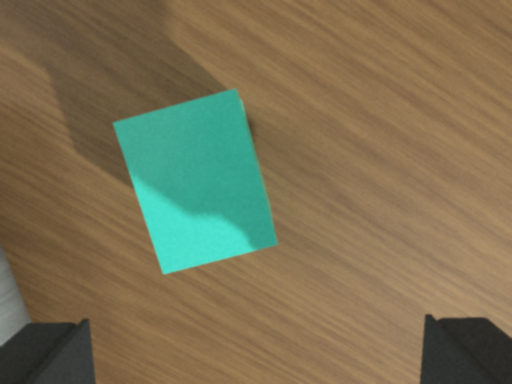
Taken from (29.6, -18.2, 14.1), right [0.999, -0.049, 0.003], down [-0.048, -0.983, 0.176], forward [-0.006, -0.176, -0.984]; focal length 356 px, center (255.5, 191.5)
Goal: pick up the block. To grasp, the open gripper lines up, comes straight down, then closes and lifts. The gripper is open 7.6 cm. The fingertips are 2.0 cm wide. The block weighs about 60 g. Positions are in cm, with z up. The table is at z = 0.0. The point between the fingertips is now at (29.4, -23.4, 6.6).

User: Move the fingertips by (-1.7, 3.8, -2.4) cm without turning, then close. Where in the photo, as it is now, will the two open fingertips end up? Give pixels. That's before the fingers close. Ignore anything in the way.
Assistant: (52, 182) and (324, 178)

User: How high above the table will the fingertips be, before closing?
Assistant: 4.2 cm

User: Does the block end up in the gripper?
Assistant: Yes

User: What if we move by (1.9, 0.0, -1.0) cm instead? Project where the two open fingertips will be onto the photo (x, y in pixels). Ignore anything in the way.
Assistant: (183, 328) and (475, 325)
